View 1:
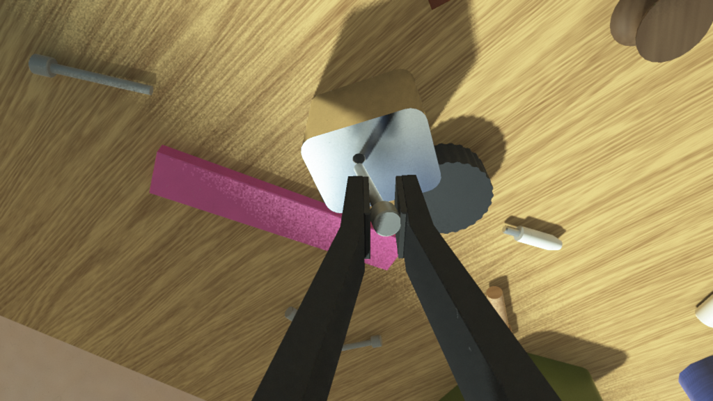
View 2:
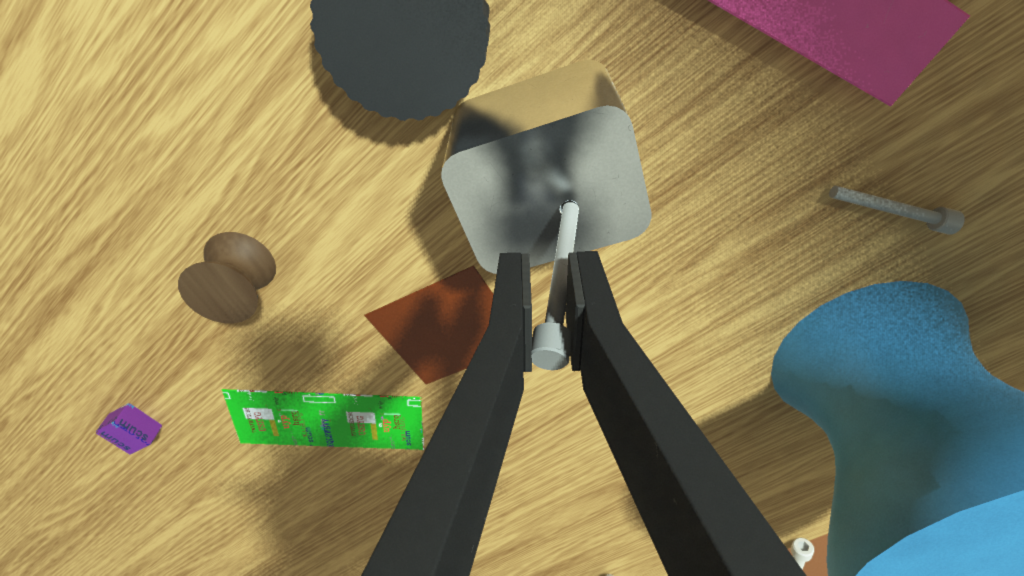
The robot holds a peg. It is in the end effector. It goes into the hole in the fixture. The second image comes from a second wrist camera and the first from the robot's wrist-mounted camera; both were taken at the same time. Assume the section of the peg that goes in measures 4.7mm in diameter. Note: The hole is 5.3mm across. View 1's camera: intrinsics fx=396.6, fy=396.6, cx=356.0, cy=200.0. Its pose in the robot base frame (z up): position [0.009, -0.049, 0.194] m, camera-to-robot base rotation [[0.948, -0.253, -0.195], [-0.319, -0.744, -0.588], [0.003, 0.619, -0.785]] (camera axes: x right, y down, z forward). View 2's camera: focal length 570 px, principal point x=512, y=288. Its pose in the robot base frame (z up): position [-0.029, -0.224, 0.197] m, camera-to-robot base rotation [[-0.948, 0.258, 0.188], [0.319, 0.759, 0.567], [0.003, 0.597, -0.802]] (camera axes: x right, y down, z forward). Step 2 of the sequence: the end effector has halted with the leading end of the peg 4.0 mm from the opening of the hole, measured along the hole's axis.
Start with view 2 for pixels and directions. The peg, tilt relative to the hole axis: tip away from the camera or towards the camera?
towards

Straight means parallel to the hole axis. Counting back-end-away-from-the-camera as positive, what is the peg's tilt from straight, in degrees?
11 degrees

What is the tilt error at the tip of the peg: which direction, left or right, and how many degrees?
Right, 12°

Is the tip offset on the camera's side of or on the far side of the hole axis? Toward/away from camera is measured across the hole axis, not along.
camera's side

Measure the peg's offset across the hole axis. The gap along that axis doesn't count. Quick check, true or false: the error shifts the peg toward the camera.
True
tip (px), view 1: x=359, y=168
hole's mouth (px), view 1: x=358, y=158
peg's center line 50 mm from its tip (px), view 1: x=385, y=219
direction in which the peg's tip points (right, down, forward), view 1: [-0.17, -0.41, 0.90]
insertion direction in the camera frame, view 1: [0.00, -0.62, 0.79]
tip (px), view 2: x=570, y=208
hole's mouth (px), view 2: x=569, y=208
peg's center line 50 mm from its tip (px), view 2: x=550, y=349
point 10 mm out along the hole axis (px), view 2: x=572, y=225
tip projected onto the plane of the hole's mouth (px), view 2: x=569, y=201
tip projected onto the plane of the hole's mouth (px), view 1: x=358, y=163
